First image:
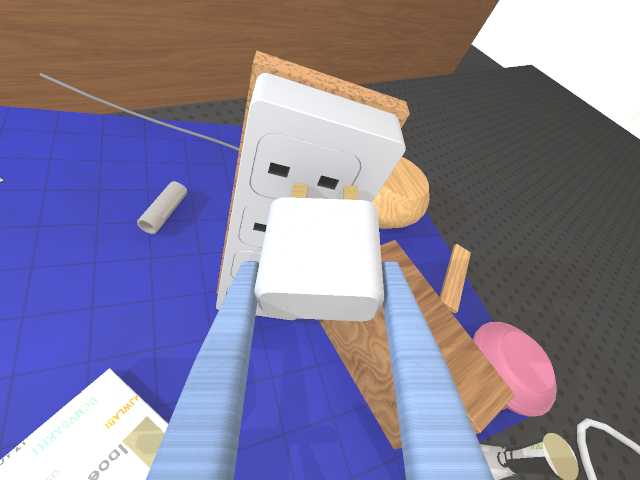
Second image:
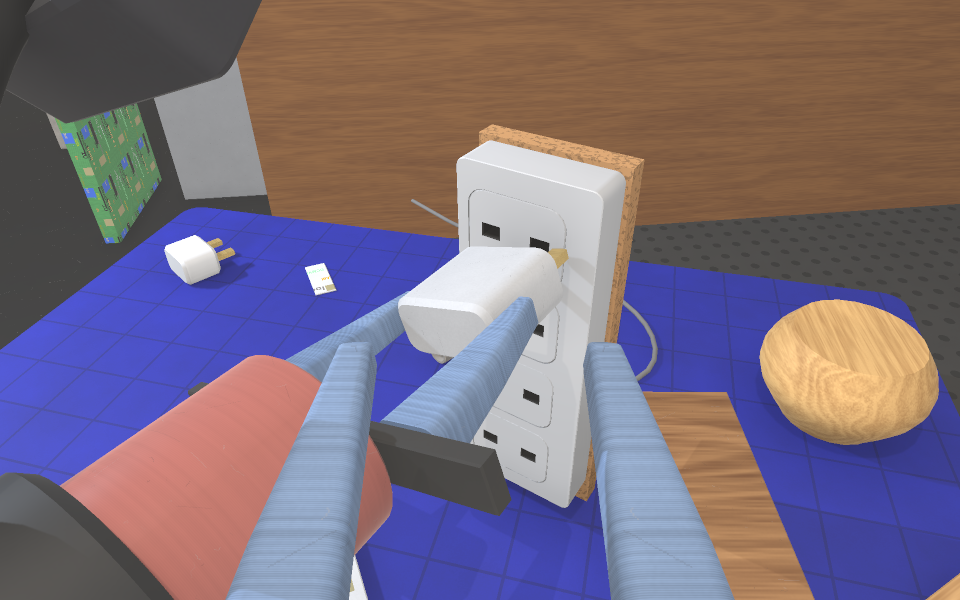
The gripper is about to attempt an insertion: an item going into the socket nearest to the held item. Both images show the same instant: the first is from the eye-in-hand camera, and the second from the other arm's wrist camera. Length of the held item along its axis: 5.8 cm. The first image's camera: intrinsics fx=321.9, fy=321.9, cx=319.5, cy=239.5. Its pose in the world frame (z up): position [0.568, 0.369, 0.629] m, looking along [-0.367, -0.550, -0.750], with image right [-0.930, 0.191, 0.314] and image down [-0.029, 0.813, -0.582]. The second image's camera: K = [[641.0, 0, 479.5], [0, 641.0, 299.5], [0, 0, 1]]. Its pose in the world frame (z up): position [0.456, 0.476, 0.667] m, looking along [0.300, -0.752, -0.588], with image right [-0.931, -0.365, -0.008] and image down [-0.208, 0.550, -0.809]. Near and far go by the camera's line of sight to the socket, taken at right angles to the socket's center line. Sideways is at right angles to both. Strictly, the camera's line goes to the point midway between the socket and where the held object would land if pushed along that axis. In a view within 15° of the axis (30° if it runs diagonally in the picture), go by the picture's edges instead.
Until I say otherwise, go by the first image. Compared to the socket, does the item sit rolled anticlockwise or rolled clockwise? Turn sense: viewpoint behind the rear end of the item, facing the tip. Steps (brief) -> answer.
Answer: Across its tip, its midline runs from (293, 186) to (357, 188)
Matched to the socket, that would run from (294, 178) to (354, 195)
So it's rolled about 18° anticlockwise
Answer: anticlockwise

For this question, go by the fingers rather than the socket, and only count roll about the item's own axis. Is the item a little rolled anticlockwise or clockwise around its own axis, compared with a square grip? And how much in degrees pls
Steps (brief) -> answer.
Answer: Across its tip, its midline runs from (293, 186) to (357, 188)
Square in the fingers, that would run from (293, 186) to (357, 188)
So it's rolled about 0°
Answer: 0°

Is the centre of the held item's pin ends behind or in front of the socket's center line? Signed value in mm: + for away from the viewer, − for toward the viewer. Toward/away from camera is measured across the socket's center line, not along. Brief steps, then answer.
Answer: The first image: tip at (325, 187), socket at (303, 176)
The second image: tip at (536, 252), socket at (514, 238)
Let g be the gap along the axis, d the offset away from the first image's camera, and s the offset to the right in the first image
s ≈ 9.5 mm
In the first image it looks 4.0 mm out along the axis: 0.66 g + 0.75 d - 0.04 s = 4.0
In the second image it looks 9.4 mm across the axis (down is positive): 0.84 d + 0.55 s = 9.4
Solving: g = 1.0 mm, d = 5.0 mm
Answer: 5.0

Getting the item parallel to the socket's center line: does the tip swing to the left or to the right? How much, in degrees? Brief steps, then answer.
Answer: Tip at (325, 187)
50 mm back along its center line: (319, 287)
If it were straight, that would be at (326, 286)
The difference has a component of 6.4 px to the left
At about 2.87 px/mm, that's 6.4 / 2.87 = 2.2 mm
Its rear end leans asin(2.2 / 50) = 3° that way, so its tip points to the right
Answer: 3° left

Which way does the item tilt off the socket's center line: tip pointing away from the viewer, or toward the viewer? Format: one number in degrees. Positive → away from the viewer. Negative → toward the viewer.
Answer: -1
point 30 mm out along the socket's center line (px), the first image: (301, 230)
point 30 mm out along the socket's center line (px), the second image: (471, 274)
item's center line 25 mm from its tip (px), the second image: (500, 283)
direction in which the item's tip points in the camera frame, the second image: [0.58, -0.51, 0.64]
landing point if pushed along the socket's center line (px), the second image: (537, 251)
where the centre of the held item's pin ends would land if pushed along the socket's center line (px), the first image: (325, 185)

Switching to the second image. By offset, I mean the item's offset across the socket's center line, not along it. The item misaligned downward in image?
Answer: Yes
